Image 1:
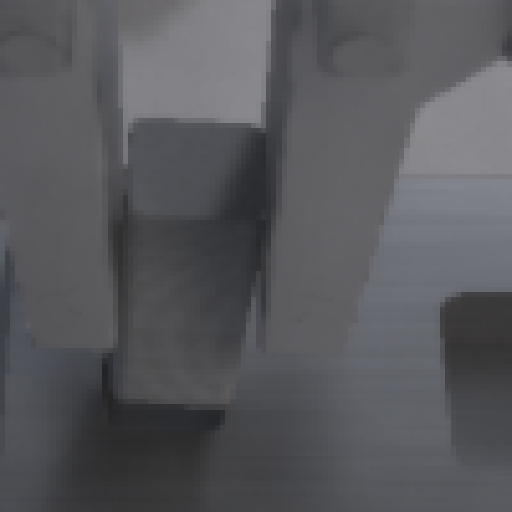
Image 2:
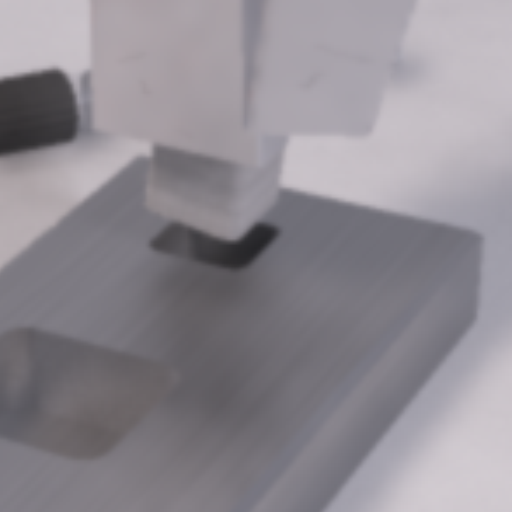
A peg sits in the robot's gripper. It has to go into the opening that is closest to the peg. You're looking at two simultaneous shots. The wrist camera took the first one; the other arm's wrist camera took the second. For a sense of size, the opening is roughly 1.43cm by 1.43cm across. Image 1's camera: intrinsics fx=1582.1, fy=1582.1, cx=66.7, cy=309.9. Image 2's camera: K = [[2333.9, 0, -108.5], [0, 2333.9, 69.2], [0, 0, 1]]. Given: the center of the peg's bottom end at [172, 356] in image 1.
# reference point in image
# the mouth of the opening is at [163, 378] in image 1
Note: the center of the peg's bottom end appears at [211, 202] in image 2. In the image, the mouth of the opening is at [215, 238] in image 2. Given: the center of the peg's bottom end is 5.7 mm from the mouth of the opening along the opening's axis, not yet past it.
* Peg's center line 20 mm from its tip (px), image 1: [187, 243]
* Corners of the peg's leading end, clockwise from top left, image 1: [113, 305], [232, 313], [232, 410], [108, 402]
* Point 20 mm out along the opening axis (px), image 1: [162, 290]
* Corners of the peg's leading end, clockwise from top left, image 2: [139, 208], [188, 161], [282, 196], [235, 245]
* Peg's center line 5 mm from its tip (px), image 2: [215, 170]
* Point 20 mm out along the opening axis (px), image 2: [218, 101]
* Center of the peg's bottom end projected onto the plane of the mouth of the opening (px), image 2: [210, 240]
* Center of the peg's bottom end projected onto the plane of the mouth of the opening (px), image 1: [171, 380]
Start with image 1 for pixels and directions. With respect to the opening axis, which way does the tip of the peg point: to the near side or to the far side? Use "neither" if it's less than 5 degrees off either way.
Near side
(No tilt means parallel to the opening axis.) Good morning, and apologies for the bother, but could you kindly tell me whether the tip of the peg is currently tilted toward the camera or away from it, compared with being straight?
Toward
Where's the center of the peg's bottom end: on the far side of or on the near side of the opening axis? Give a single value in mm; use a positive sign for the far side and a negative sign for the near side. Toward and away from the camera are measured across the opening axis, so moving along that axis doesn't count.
0
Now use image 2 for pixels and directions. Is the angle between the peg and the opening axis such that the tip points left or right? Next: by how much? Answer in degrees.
5 degrees left
